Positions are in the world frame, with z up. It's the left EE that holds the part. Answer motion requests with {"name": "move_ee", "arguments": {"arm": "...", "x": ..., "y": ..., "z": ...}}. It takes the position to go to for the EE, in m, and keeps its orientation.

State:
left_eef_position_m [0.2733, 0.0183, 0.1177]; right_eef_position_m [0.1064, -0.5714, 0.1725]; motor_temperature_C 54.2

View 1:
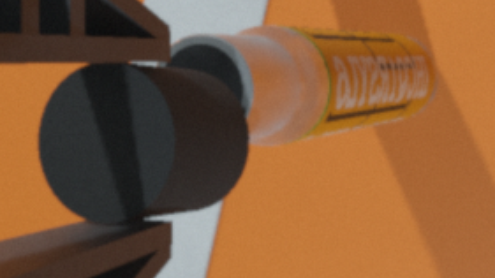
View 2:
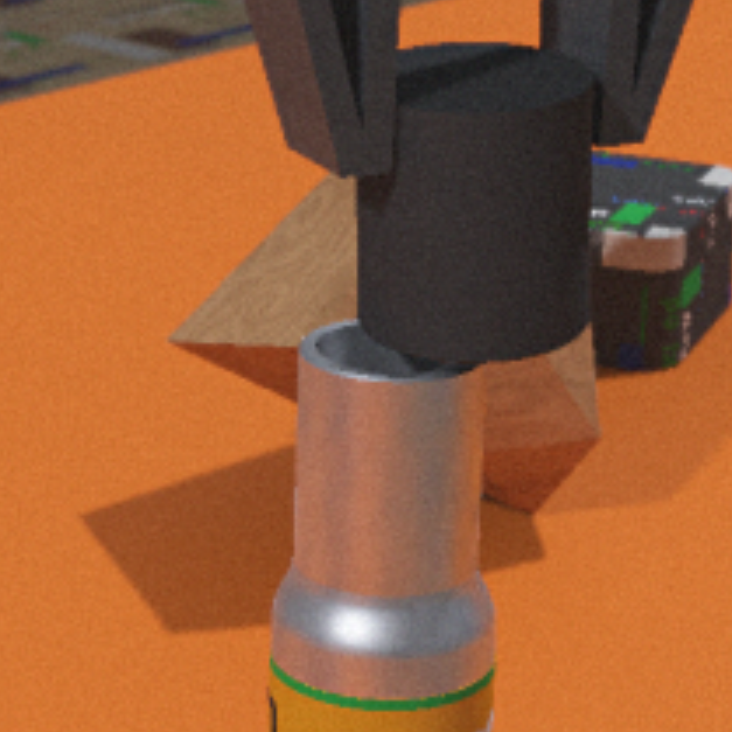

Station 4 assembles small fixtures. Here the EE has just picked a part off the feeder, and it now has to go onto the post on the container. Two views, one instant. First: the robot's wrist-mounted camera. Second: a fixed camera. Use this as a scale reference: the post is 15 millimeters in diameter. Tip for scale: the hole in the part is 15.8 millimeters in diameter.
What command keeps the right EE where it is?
{"name": "move_ee", "arguments": {"arm": "right", "x": 0.1064, "y": -0.5714, "z": 0.1725}}
